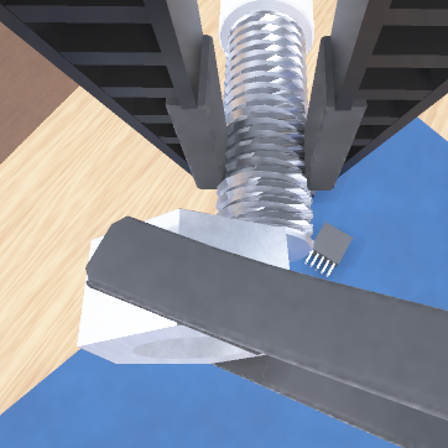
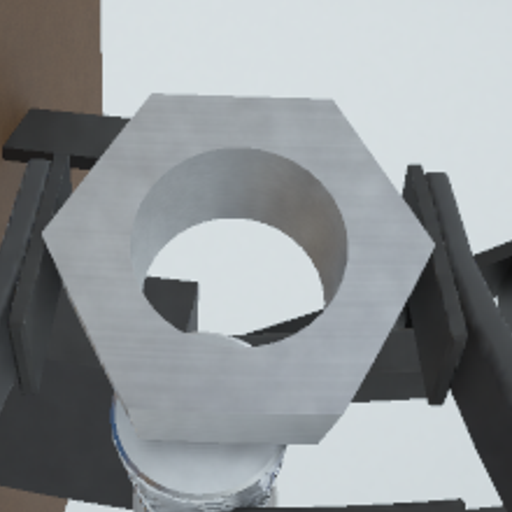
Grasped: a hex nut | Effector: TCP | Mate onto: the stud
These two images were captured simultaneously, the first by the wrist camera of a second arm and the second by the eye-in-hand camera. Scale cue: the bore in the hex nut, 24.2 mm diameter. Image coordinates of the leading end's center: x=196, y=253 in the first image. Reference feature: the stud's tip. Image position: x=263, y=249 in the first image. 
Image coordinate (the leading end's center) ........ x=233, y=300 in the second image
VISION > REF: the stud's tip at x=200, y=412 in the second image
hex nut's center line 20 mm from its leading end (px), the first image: x=196, y=346
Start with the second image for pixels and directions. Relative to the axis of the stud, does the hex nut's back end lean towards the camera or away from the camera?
towards
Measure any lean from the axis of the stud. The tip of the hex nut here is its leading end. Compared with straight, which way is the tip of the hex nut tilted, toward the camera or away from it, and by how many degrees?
Away from the camera, 5°
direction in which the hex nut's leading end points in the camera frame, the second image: [0.00, 0.58, 0.81]
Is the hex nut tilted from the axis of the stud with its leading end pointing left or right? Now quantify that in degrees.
left, 1°
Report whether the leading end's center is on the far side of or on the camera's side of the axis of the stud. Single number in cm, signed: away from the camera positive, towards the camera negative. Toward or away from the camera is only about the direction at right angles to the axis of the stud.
1.48
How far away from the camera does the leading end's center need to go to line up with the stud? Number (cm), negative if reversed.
-1.48
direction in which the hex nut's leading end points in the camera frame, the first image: [-0.07, -0.88, 0.47]
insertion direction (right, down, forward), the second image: [0.02, 0.65, 0.76]
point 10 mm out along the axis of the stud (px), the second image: x=199, y=389
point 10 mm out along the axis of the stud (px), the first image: x=263, y=292
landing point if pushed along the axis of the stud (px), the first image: x=197, y=243
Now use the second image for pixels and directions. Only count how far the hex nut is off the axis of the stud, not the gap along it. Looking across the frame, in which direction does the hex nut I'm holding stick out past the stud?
To the right.
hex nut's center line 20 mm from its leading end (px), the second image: x=239, y=244
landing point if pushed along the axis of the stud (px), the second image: x=232, y=307
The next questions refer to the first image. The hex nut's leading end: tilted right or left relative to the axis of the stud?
left
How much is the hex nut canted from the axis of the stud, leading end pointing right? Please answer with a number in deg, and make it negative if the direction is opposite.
-4
